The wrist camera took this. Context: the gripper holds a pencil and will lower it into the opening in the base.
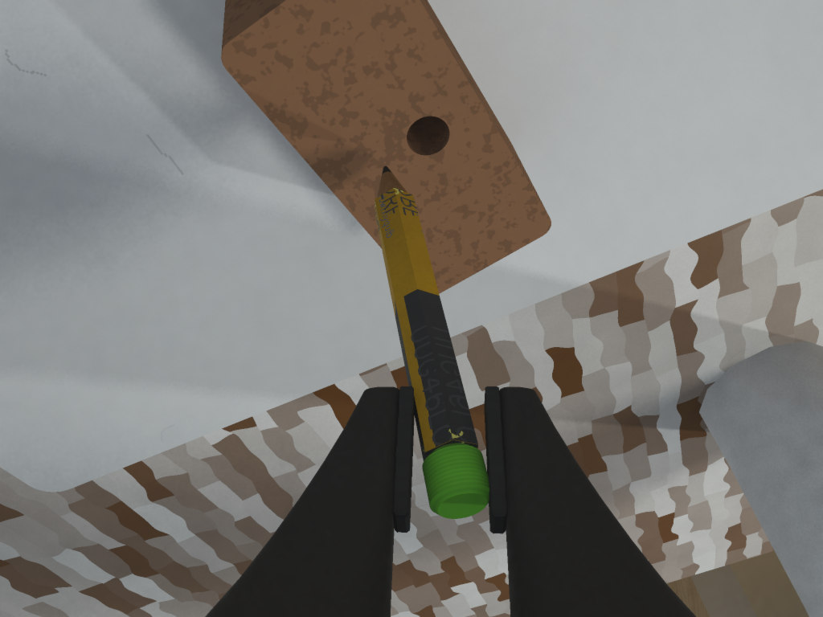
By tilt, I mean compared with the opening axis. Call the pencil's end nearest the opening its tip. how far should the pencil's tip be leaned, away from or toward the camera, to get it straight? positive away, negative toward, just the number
+3°
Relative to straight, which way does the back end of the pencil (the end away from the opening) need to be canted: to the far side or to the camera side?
Camera side
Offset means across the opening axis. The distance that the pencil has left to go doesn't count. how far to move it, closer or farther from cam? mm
closer, 0.8 mm
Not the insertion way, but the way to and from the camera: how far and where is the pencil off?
0.8 mm too far from the camera
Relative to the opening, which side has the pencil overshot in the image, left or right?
Left
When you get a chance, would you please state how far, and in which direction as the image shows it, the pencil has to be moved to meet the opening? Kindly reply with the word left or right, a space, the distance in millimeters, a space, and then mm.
right 11.5 mm
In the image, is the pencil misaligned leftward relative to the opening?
Yes
